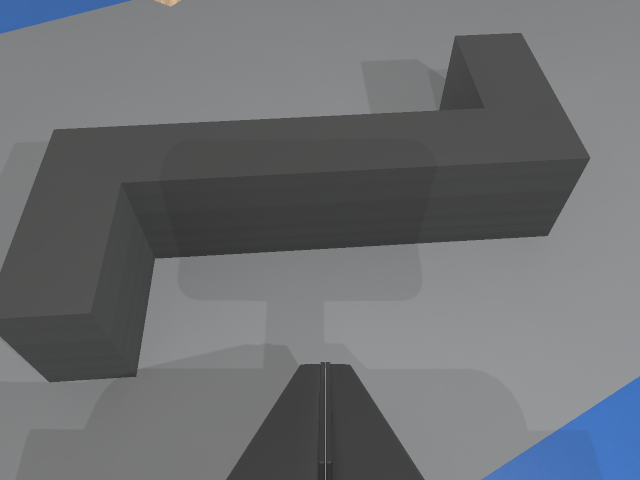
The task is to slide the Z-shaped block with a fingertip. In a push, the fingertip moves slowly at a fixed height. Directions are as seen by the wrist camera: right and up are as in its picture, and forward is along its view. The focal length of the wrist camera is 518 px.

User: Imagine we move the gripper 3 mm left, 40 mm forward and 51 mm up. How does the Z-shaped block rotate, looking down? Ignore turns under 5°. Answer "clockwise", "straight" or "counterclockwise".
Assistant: straight
